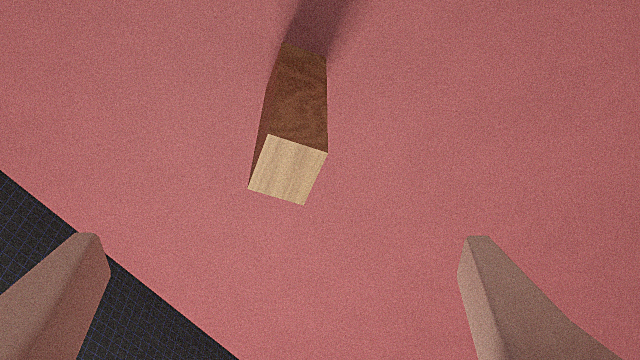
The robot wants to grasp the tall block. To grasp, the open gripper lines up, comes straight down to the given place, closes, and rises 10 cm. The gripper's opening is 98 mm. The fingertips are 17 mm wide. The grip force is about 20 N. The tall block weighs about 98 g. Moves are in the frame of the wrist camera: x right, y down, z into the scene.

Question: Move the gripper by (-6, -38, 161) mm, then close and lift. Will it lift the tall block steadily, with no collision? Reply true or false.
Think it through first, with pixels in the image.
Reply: Open fingertips: (208, 148) and (376, 150)
Their height above the table: 102 mm
Way in: clear.
The fingers overlap it by 22 mm from their tips.
Width at the pads: 40 mm
Once gripped, the pads press on it head-on.
Weight: about 98 g
Center of mass: (291, 114), 0 mm horizontally from the middle of where it's gripped
The pads can hold that.
Answer: true

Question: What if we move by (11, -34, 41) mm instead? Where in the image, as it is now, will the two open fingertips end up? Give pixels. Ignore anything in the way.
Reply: (183, 140) and (459, 142)

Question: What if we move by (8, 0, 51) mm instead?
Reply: (181, 234) and (444, 236)

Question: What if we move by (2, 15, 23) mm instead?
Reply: (139, 289) and (446, 291)

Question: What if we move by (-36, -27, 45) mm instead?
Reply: (57, 162) and (328, 164)
